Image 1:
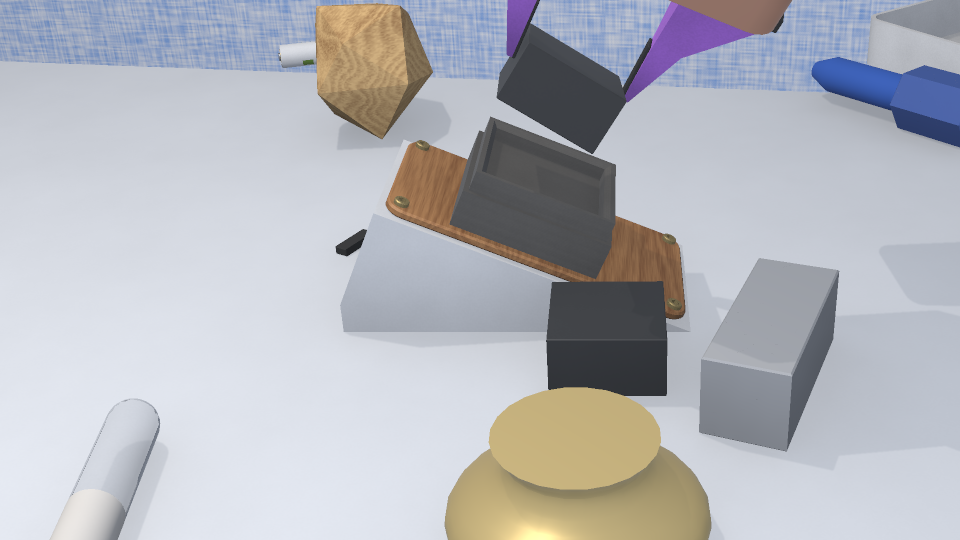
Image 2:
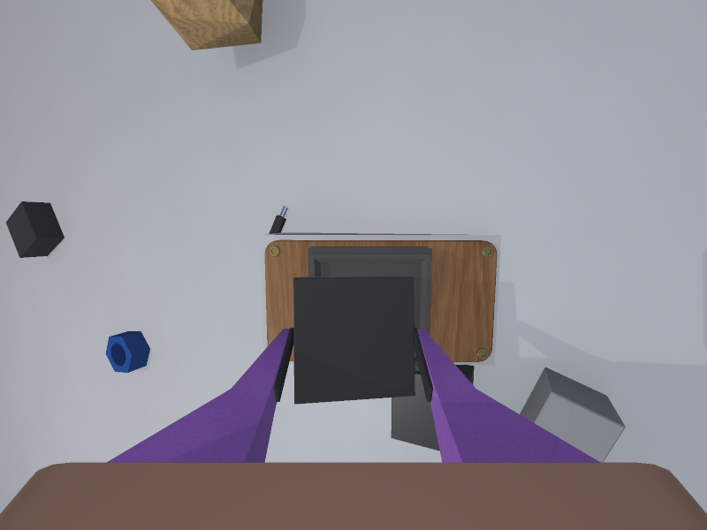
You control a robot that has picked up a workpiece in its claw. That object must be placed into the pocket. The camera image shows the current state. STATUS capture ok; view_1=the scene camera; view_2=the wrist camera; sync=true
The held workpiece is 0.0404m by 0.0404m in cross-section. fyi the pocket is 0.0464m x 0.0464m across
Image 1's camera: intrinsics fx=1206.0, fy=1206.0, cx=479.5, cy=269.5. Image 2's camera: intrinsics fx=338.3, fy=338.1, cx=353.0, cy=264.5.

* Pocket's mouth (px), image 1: (549, 167)
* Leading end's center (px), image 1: (544, 113)
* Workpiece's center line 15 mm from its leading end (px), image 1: (565, 78)
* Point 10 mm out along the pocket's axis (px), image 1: (559, 145)
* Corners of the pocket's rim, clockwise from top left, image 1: (498, 123), (606, 165), (605, 215), (487, 170)
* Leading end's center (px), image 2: (346, 327)
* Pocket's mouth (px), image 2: (370, 313)
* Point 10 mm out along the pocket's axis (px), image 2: (371, 319)
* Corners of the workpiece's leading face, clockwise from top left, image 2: (294, 277), (395, 276), (396, 375), (295, 381)
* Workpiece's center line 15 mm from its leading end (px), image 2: (352, 334)
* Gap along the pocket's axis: 20.0 mm
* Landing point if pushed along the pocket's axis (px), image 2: (347, 314)
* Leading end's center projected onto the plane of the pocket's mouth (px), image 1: (524, 158)
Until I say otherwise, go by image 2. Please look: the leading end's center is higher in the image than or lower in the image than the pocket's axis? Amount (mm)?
0.4 mm lower
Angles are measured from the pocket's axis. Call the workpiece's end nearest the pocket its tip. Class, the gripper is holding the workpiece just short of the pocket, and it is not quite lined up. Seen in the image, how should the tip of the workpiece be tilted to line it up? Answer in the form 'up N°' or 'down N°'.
up 8°
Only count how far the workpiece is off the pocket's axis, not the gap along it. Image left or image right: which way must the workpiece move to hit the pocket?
Image right
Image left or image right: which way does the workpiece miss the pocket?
Image left
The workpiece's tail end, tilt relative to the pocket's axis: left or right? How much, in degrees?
10 degrees right
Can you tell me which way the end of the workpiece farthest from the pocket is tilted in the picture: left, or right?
Right
